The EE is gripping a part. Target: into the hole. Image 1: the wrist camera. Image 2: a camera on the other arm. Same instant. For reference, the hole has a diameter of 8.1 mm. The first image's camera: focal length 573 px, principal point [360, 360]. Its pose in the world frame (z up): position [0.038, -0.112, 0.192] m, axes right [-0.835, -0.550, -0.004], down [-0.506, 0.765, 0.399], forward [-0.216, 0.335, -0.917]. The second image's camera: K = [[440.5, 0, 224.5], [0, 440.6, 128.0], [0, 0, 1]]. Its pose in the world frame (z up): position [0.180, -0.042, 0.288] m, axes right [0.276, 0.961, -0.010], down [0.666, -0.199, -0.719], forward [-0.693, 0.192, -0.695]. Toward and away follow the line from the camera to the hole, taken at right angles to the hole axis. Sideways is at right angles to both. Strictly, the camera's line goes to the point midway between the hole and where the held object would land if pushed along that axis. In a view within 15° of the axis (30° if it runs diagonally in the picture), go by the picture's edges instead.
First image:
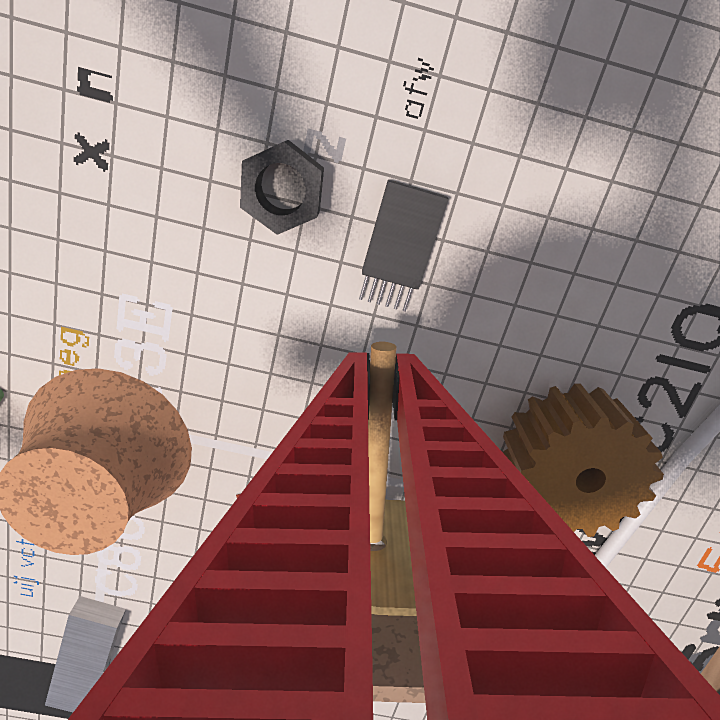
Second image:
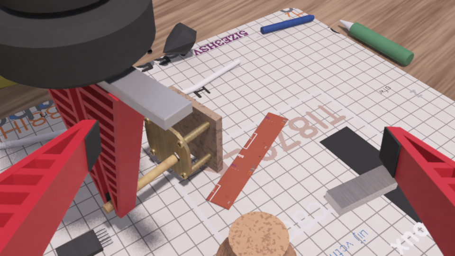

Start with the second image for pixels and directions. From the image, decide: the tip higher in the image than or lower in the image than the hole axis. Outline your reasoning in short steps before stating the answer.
Tip at [174, 158], hole at [175, 156]
Gap along the axis ≈ 1.2 mm
Pushed straight in, it lands at [176, 157]
Its miss has a component of 1.1 px toward the bottom of the picture
Scale that way ≈ 1.45 px/mm
Offset = 1.1 / 1.45 = 0.8 mm
Final answer: Lower
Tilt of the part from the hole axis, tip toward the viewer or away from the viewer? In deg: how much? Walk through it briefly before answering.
If it were straight, the part would be seen about 66° from end-on
It's seen about 66° from end-on
Its back end leans 66 - 66 = 0°
Final answer: 0 deg
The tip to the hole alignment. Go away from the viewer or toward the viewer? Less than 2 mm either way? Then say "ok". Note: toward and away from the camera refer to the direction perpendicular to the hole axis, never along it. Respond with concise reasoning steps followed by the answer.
The second image: tip at [174, 158], hole at [175, 156]
The first image: tip at [371, 535], hole at [373, 541]
Let g be the gap along the axis, d the offset away from the second image's camera, and s the offset downward in the second image
s ≈ 0.7 mm
In the second image it looks 1.3 mm out along the axis: 0.91 g + 0.41 d = 1.3
In the first image it looks -0.4 mm across the axis (right is positive): 0.54 d - 0.84 s = -0.4
Solving: g = 1.3 mm, d = 0.3 mm
Final answer: ok
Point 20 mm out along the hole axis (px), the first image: [376, 482]
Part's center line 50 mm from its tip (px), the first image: [381, 376]
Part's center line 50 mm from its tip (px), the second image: [115, 202]
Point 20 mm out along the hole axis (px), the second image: [153, 172]
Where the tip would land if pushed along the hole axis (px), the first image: [371, 539]
